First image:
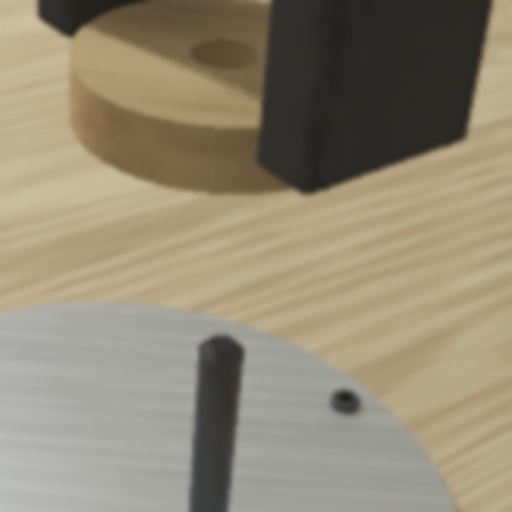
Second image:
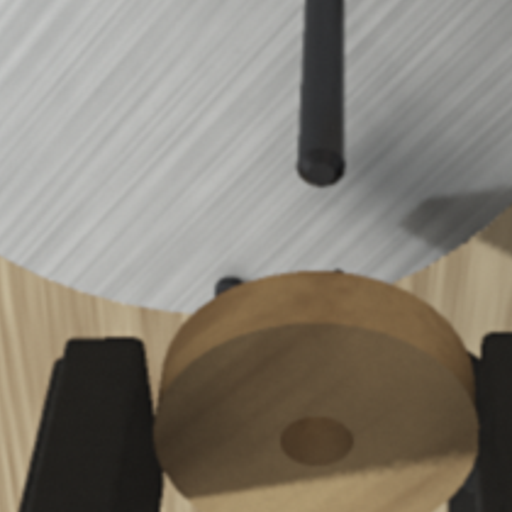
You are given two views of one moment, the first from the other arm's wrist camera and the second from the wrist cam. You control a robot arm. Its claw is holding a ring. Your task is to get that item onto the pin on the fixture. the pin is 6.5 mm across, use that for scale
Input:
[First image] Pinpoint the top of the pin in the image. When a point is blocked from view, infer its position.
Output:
(222, 342)
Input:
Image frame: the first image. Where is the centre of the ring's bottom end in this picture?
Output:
(220, 117)
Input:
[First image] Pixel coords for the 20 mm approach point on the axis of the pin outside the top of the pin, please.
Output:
(232, 218)
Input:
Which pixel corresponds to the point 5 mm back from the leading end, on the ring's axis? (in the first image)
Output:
(222, 79)
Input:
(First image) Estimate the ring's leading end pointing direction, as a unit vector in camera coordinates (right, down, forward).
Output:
[-0.05, 0.73, 0.68]
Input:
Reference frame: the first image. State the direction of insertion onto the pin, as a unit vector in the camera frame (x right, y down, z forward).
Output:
[-0.05, 0.73, 0.68]
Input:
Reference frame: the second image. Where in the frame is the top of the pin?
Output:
(320, 174)
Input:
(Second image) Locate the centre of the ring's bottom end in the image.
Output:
(317, 386)
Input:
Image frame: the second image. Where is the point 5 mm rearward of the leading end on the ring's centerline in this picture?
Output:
(317, 419)
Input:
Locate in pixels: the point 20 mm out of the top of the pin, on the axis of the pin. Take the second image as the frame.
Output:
(318, 275)
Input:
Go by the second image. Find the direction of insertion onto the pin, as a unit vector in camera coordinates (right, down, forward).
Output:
[0.00, -0.60, 0.80]
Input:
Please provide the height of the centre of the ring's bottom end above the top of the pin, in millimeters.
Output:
35.3 mm
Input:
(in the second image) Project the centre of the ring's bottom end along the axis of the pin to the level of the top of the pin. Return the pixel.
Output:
(321, 193)
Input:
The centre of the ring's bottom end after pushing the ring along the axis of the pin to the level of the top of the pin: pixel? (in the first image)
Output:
(204, 350)
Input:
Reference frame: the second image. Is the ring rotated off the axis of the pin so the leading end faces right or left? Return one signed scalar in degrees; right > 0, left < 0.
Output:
0
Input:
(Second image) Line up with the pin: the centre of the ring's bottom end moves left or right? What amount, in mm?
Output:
left, 0.2 mm
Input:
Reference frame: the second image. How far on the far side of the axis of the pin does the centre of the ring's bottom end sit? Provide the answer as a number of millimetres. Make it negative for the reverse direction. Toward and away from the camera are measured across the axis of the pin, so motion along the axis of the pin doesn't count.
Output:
3.1
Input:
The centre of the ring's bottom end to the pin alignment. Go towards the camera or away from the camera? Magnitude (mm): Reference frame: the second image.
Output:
towards, 3.1 mm
